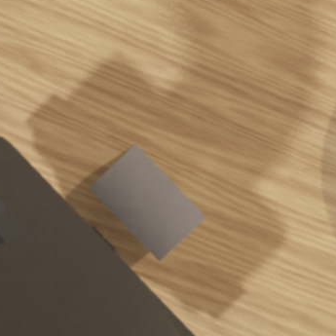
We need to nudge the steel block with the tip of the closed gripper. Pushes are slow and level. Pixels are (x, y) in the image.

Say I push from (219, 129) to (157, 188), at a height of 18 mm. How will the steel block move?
It slides along with almost no turn.
